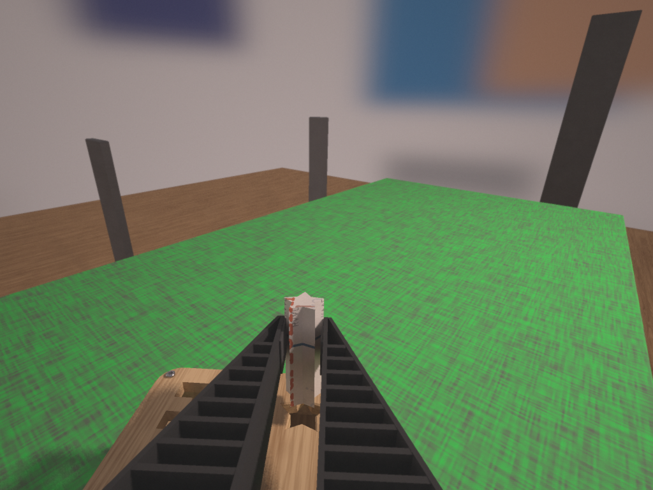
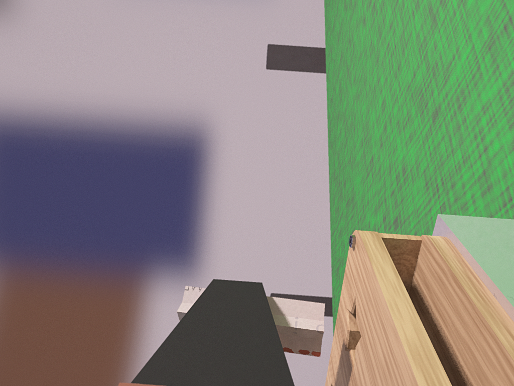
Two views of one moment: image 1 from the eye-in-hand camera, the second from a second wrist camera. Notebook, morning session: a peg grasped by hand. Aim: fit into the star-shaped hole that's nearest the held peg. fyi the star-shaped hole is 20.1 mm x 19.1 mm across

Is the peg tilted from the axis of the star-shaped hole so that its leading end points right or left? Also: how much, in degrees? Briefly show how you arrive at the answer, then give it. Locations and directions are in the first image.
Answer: Leading end at (303, 395)
30 mm back along its center line: (303, 334)
If it were straight, that would be at (303, 339)
The difference has a component of 0.0 px right
At about 2.48 px/mm, that's 0.0 / 2.48 = 0.0 mm
Its back end leans asin(0.0 / 30) = 0° that way
Final answer: 0 degrees

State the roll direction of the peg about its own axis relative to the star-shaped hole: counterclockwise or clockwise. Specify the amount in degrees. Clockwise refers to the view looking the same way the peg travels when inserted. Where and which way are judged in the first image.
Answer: counterclockwise, 1 degree

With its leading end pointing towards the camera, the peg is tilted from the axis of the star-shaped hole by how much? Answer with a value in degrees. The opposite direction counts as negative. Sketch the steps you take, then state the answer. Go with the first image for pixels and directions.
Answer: If it were straight, the peg would be seen about 43° from end-on
It's seen about 49° from end-on
Its back end leans 49 - 43 = 6° farther from the camera, so its leading end points closer to the camera
Final answer: 6
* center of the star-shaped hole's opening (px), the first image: (303, 411)
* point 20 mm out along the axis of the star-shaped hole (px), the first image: (303, 377)
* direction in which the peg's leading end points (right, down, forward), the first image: [-0.01, 0.96, 0.29]
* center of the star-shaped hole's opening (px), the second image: (351, 332)
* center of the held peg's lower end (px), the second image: (322, 329)
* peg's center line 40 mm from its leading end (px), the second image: (199, 312)
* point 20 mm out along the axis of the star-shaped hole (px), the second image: (289, 327)
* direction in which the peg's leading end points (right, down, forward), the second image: [0.99, 0.10, -0.10]
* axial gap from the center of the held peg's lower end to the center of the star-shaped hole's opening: 9.5 mm
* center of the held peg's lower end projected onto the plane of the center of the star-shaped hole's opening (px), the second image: (352, 331)
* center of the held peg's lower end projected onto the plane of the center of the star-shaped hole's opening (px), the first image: (303, 411)
